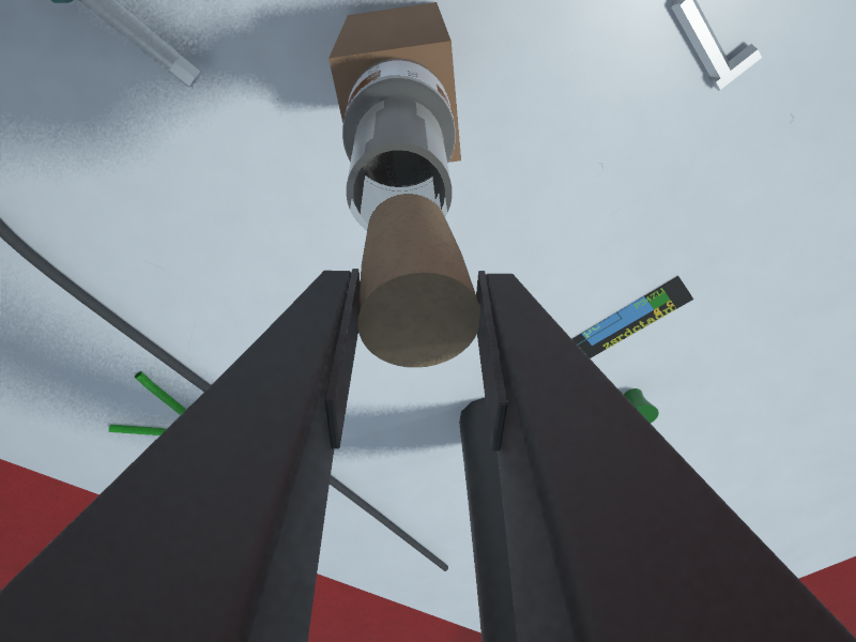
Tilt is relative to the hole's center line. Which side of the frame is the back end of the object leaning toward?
Right
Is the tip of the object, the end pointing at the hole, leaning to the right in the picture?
No
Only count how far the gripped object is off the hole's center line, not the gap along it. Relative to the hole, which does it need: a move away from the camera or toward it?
toward
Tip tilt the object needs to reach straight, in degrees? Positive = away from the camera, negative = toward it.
+2°
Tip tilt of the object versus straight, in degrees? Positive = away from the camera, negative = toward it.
-2°
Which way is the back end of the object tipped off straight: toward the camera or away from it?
The back end is tipped away from the camera.
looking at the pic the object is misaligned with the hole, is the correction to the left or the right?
to the left
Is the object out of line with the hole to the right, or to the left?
right
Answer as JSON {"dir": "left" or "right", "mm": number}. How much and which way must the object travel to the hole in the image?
{"dir": "left", "mm": 2}
